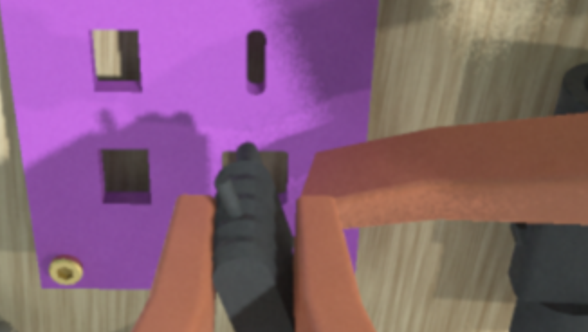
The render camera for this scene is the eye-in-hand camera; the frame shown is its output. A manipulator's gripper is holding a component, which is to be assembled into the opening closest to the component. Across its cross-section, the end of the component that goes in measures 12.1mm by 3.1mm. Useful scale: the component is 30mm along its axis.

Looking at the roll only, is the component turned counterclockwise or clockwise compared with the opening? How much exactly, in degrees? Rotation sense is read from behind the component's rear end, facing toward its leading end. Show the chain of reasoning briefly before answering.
Across its leading end, its midline runs from (246, 175) to (265, 170)
Matched to the opening, that would run from (246, 172) to (266, 172)
So it's rolled about 18° counterclockwise
So: 18 degrees counterclockwise
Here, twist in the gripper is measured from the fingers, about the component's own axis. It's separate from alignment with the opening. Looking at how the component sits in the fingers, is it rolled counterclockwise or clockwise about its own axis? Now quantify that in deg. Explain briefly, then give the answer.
Across its leading end, its midline runs from (246, 175) to (265, 170)
Square in the fingers, that would run from (246, 172) to (266, 172)
So it's rolled about 18° counterclockwise
So: 18 degrees counterclockwise
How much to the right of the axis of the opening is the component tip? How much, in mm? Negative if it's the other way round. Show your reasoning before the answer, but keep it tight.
Leading end at (256, 172), opening at (256, 63)
Gap along the axis ≈ 23.0 mm
Pushed straight in, it lands at (257, 96)
Its miss has a component of 1.3 px right
Scale that way ≈ 5.93 px/mm
Offset = 1.3 / 5.93 = 0.2 mm
So: 0.2
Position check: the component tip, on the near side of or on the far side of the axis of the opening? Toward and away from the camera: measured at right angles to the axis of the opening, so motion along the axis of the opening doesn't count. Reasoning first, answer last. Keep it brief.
Leading end at (256, 172), opening at (256, 63)
Gap along the axis ≈ 23.0 mm
Pushed straight in, it lands at (257, 96)
Its miss has a component of 33.1 px to the far side
Scale that way ≈ 5.2 px/mm
Offset = 33.1 / 5.2 = 6.4 mm
So: far side
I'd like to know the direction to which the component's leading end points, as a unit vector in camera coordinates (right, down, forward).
[0.01, -0.57, 0.82]
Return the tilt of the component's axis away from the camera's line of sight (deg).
35
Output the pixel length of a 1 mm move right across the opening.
6.0
